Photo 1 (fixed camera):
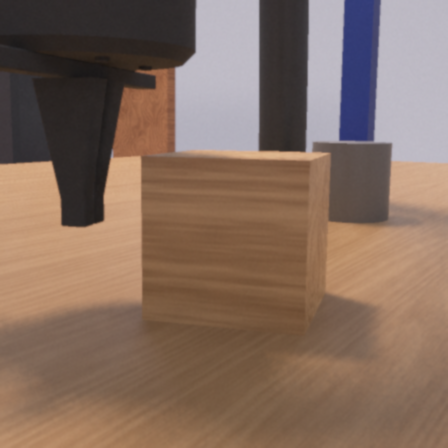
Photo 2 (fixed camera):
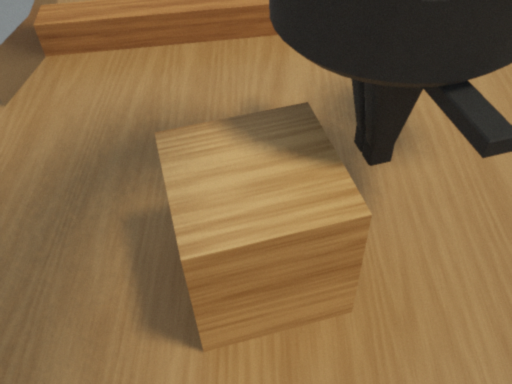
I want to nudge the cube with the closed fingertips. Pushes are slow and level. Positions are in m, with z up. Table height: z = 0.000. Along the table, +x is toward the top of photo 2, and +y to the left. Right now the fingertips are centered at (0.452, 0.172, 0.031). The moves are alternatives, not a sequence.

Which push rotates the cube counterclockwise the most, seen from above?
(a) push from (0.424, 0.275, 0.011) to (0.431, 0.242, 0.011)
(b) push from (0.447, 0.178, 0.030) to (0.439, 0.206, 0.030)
(b)

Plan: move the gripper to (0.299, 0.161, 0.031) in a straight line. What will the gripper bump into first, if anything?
Nothing

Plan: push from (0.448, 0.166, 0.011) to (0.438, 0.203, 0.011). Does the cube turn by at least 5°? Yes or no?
Yes

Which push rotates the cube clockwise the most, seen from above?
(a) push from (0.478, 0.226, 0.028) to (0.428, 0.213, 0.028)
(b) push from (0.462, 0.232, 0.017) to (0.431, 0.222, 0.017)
(a)

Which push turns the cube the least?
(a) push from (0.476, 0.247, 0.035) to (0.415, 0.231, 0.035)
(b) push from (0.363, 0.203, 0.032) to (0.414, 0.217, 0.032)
(b)

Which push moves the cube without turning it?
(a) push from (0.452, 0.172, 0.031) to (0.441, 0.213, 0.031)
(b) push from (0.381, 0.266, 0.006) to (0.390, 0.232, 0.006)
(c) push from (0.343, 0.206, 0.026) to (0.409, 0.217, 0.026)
(c)

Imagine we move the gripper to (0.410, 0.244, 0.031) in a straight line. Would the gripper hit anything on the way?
Yes.
